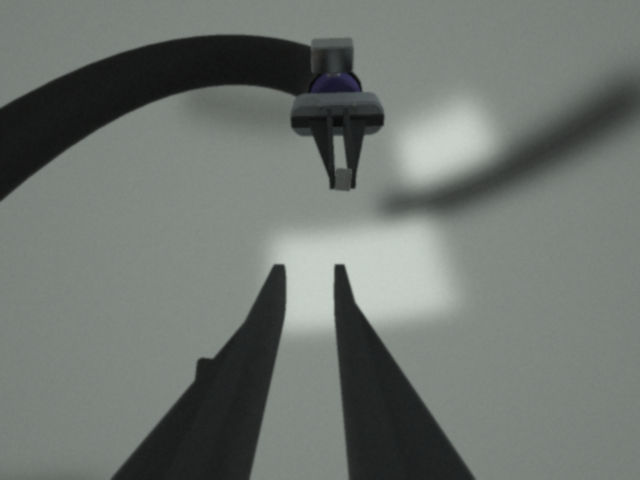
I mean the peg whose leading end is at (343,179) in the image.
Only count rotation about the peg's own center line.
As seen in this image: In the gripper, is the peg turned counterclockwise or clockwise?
Clockwise
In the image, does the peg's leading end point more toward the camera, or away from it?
Toward
